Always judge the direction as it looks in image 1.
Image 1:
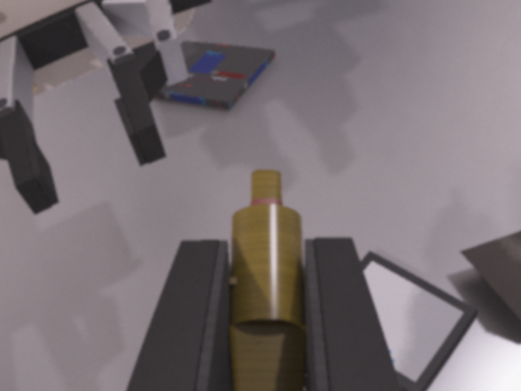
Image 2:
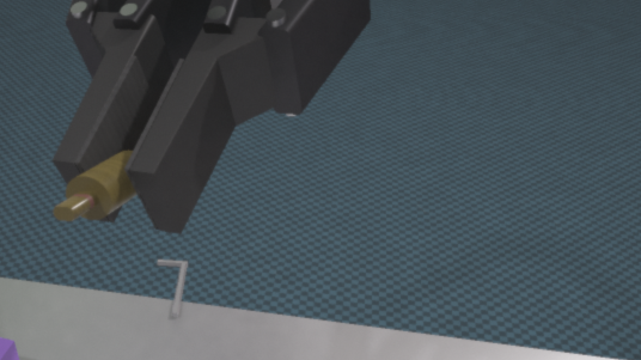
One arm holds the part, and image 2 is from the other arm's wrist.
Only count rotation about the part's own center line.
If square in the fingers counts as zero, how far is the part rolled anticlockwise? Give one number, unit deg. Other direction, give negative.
-6
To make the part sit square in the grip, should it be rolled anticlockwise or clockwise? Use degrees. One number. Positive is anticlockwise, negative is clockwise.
6
